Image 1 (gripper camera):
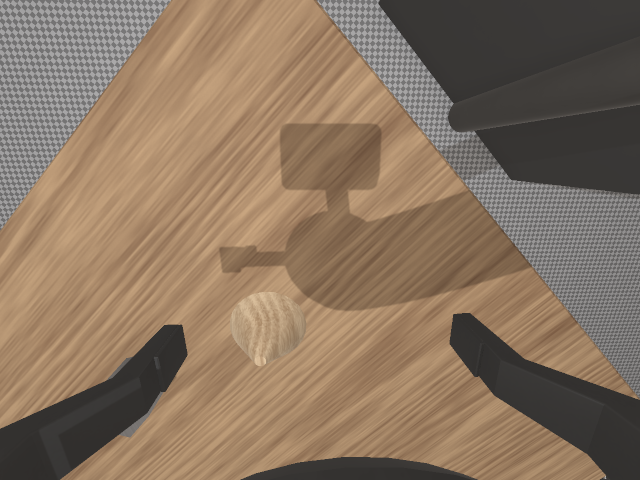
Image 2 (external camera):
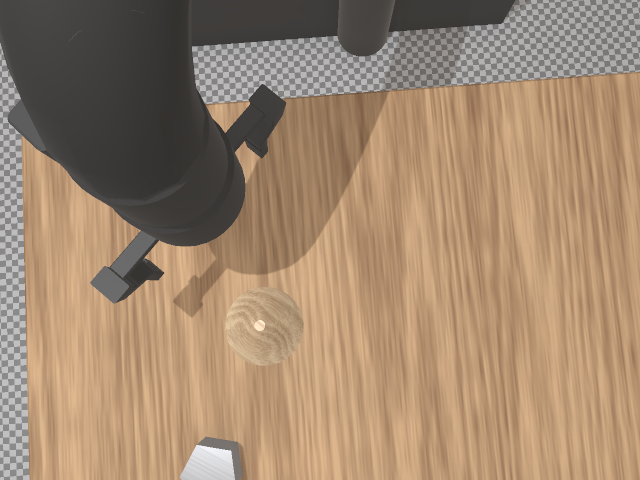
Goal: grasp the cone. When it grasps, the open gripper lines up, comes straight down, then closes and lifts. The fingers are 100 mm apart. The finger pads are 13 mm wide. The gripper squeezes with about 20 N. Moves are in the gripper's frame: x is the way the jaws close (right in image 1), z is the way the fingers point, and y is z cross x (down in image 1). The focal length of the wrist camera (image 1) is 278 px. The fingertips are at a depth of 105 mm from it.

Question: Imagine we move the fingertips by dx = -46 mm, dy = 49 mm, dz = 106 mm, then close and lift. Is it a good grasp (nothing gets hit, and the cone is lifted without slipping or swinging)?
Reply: No.

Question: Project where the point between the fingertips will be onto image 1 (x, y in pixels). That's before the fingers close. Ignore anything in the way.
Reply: [257, 308]

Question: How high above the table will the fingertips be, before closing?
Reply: 10 mm

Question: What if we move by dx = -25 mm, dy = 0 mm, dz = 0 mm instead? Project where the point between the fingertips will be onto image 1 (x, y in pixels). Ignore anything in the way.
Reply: [252, 337]
